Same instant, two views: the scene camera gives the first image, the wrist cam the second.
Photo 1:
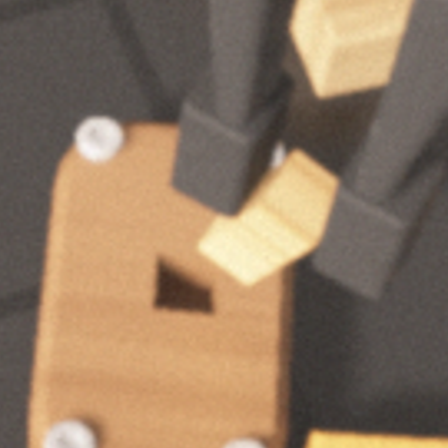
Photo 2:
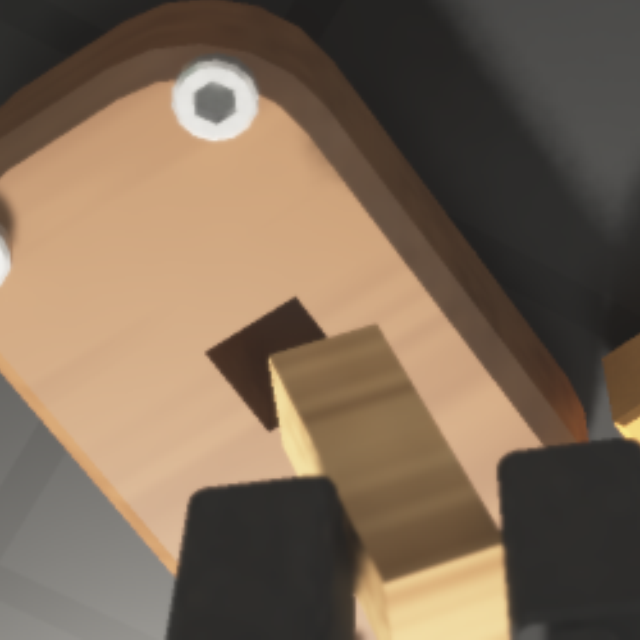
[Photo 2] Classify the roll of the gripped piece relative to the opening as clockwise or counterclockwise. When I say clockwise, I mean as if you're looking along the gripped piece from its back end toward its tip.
clockwise

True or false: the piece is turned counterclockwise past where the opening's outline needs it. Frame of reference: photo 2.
False

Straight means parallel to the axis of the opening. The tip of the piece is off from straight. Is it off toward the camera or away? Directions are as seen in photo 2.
toward

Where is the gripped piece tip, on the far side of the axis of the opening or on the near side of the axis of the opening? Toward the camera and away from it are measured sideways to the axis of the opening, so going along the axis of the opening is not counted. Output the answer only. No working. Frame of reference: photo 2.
near side

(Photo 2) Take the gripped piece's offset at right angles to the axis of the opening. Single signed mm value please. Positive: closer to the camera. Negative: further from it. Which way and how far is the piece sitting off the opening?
4.7

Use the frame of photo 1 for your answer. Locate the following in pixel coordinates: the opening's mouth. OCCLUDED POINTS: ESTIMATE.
(186, 284)

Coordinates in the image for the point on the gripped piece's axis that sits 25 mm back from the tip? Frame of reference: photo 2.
(450, 610)

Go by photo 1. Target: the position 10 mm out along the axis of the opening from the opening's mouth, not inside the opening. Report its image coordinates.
(193, 248)

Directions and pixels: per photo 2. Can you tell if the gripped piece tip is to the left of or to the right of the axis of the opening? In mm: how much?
right, 3.6 mm

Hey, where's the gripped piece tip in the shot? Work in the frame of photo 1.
(238, 241)

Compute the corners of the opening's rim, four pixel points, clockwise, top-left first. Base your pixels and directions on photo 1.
(156, 253), (219, 260), (216, 315), (152, 309)

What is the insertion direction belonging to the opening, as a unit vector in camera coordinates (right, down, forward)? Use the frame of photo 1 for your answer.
[-0.05, 0.48, 0.88]

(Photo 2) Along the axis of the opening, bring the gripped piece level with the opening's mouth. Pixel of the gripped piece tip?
(334, 314)

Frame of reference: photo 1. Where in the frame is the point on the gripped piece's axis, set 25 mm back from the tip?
(305, 198)

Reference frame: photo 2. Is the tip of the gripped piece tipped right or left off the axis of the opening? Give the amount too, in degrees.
left, 20°

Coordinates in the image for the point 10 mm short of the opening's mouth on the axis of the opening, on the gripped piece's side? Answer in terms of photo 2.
(274, 433)

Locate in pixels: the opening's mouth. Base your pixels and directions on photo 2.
(282, 365)

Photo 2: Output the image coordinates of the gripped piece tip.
(329, 384)

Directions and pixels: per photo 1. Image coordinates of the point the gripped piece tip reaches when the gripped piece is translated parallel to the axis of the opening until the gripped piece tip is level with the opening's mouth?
(229, 280)
